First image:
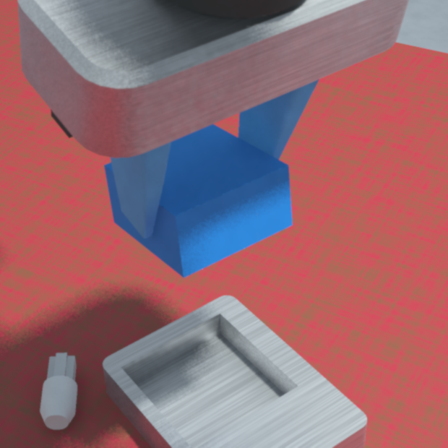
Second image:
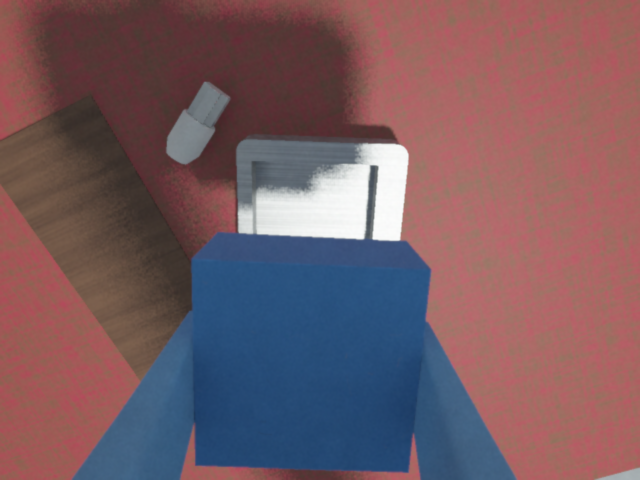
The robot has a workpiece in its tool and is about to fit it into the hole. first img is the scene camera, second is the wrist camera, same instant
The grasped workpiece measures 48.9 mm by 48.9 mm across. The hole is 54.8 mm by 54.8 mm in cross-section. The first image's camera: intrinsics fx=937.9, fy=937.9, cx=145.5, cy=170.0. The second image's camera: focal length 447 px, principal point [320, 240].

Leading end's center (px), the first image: [201, 224]
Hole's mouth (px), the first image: [207, 376]
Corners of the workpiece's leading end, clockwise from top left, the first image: [114, 222], [215, 177], [292, 225], [183, 278]
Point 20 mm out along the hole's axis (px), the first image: [206, 344]
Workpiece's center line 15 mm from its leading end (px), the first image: [197, 190]
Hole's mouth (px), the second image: [313, 223]
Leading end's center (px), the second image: [308, 323]
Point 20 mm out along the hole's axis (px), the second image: [312, 239]
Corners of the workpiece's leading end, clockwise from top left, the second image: [218, 231], [406, 240], [390, 406], [218, 400]
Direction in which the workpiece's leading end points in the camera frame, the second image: [-0.01, -0.23, 0.97]
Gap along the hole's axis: 85.1 mm
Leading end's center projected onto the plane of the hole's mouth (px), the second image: [313, 224]
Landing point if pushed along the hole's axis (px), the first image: [208, 376]
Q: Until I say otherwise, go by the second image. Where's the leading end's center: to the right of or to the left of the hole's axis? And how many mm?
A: 0.1 mm right
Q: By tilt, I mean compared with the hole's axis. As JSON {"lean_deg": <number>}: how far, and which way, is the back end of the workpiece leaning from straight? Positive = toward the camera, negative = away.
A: {"lean_deg": 7}
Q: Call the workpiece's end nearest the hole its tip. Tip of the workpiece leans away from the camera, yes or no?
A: Yes
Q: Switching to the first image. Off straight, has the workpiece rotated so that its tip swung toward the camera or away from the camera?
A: Toward the camera
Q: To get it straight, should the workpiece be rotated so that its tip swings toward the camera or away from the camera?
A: Away from the camera
